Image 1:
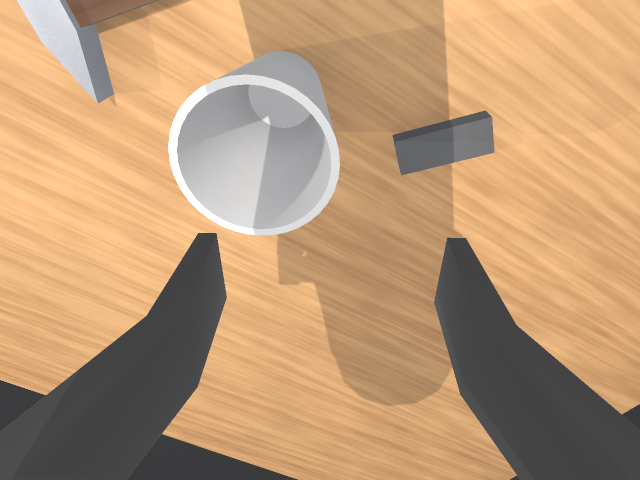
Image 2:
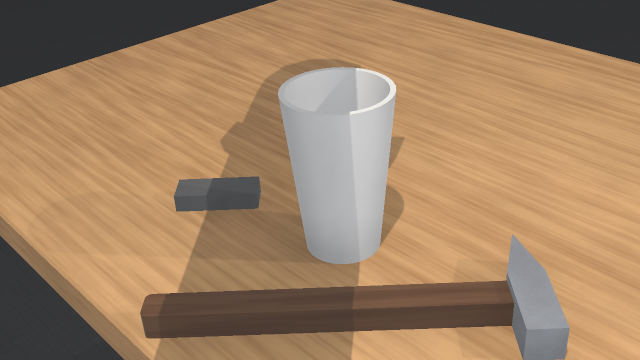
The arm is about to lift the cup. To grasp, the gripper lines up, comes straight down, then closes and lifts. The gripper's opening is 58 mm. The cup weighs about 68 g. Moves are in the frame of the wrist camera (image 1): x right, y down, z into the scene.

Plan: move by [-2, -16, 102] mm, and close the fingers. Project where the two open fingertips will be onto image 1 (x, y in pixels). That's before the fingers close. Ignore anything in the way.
[264, 222] and [378, 224]

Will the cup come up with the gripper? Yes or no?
No

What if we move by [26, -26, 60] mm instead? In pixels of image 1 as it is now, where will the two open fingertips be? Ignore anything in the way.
[318, 193] and [461, 195]

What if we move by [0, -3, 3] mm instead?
[224, 254] and [437, 259]

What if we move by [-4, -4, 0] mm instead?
[207, 252] and [425, 257]

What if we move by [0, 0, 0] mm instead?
[222, 269] and [440, 273]

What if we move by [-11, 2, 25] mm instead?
[206, 268] and [384, 272]

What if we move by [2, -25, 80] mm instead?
[265, 200] and [393, 202]

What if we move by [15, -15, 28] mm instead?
[287, 215] and [461, 218]
